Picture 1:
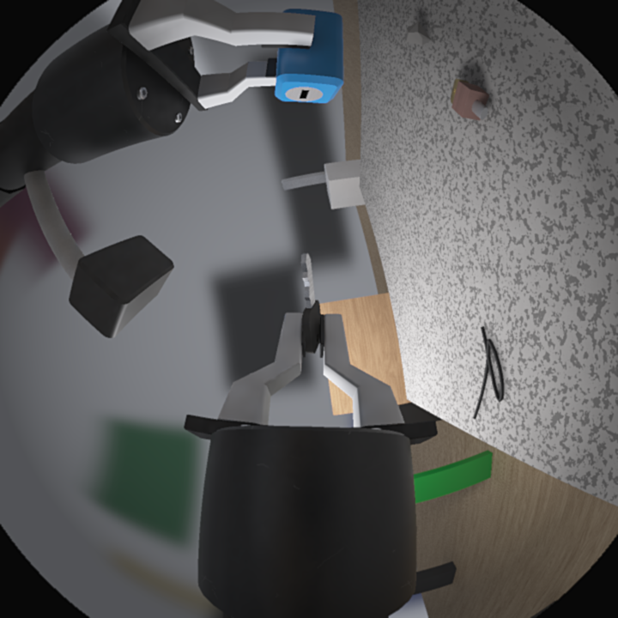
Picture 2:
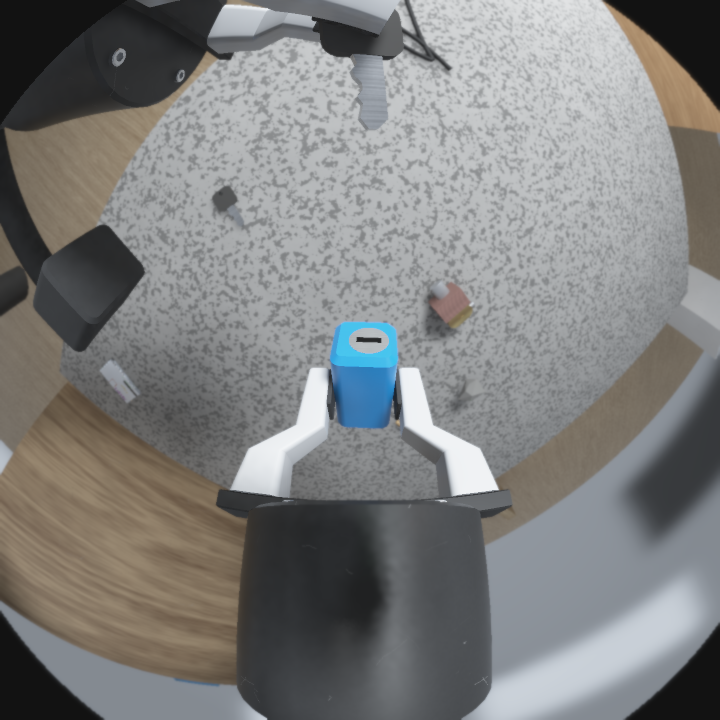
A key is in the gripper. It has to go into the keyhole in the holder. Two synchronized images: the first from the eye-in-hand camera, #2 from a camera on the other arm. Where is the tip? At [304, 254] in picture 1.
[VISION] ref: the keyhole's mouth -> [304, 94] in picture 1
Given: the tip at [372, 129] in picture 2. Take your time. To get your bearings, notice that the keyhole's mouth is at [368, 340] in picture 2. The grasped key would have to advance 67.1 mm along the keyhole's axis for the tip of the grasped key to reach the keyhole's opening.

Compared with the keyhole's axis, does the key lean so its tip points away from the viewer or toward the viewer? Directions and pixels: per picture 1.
away
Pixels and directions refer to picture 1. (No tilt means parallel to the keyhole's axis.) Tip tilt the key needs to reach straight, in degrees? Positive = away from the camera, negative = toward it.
-4°
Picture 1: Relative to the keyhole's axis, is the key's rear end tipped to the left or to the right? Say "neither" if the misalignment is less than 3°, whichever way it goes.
right
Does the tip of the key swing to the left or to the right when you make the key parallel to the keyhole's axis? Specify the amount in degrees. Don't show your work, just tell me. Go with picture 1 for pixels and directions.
7° right
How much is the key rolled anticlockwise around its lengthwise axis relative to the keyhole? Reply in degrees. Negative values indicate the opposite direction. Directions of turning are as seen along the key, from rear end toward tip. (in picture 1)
23
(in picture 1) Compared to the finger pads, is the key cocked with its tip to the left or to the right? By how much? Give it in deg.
7° left
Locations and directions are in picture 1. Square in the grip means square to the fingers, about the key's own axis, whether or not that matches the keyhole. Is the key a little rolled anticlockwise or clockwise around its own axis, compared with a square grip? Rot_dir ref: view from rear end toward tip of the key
anticlockwise
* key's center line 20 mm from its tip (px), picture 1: [310, 300]
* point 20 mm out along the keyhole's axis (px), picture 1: [303, 138]
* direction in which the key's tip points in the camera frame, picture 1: [-0.10, -0.91, -0.40]
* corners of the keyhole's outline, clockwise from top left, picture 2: [356, 337], [381, 337], [381, 342], [356, 342]
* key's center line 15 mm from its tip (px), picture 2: [367, 78]
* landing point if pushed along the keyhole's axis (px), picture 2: [369, 337]
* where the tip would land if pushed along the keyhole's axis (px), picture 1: [307, 94]
